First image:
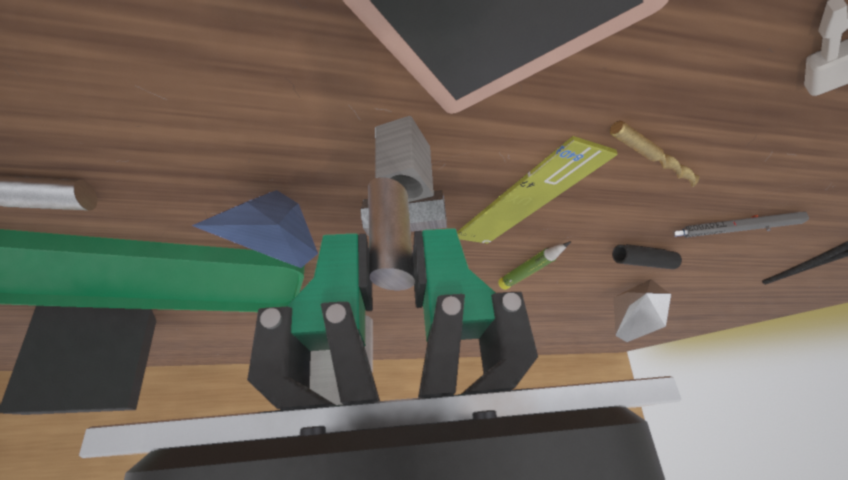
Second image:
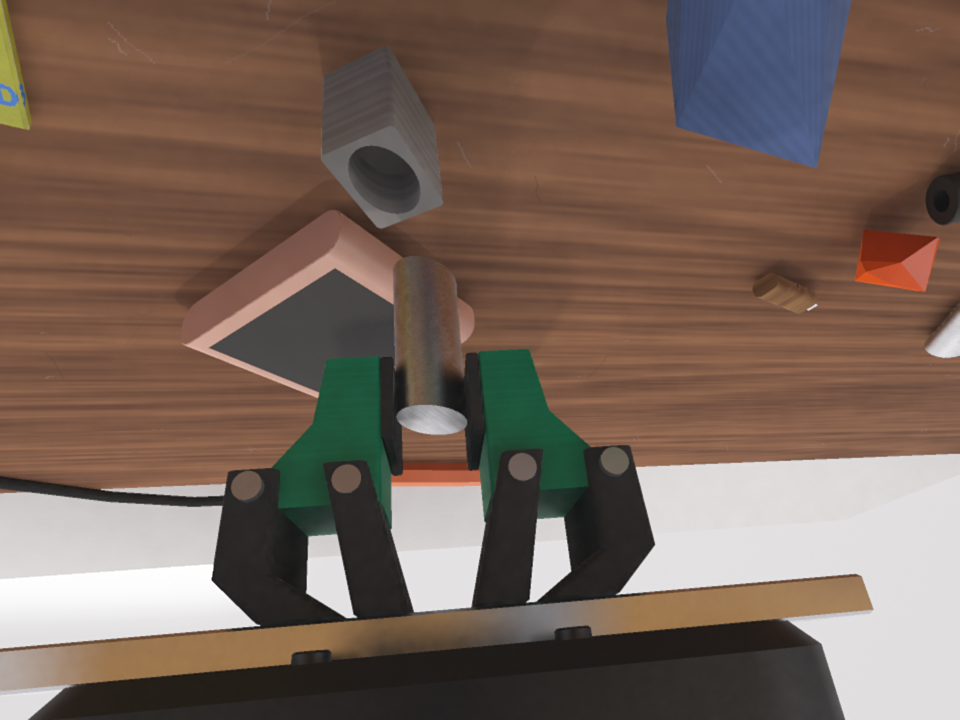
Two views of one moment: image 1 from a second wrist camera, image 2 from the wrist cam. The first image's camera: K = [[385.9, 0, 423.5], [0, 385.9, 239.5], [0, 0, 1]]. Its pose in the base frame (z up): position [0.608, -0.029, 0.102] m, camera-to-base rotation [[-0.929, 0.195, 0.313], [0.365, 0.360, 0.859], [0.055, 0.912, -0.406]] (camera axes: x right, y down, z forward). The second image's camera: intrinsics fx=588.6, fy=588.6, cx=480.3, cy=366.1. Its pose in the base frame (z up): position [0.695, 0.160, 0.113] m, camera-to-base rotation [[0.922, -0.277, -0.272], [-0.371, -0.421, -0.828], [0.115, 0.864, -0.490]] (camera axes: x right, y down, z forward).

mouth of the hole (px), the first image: (405, 187)
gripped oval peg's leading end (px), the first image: (388, 193)
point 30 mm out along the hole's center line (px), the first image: (408, 260)
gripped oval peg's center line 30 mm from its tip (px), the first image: (392, 276)
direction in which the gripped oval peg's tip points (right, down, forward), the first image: [-0.09, -0.87, 0.48]
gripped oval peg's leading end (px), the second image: (425, 279)
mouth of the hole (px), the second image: (385, 182)
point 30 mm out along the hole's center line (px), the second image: (391, 307)
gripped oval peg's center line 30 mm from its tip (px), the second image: (432, 414)
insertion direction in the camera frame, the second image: [-0.12, -0.86, 0.49]
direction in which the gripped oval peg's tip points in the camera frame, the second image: [-0.08, -0.90, 0.42]
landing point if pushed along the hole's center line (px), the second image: (421, 236)
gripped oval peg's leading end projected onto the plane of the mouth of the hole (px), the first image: (387, 163)

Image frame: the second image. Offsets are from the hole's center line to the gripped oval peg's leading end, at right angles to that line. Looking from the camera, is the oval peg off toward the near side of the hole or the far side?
Far side

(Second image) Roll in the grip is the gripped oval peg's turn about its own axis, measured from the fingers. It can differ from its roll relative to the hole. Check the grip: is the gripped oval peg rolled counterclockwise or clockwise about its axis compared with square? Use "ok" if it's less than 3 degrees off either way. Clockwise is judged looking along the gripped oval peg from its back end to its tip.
counterclockwise

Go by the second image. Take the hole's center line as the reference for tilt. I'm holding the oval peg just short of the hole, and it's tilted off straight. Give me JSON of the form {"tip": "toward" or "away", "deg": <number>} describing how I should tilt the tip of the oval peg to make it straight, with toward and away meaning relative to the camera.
{"tip": "away", "deg": 5}

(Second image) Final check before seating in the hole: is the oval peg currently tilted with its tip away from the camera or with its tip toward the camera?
It is tilted with its tip 5° toward the camera.

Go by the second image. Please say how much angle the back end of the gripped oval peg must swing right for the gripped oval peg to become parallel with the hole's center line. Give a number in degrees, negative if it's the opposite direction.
1

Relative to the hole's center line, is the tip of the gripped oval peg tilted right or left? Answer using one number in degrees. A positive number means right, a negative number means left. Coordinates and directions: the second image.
1
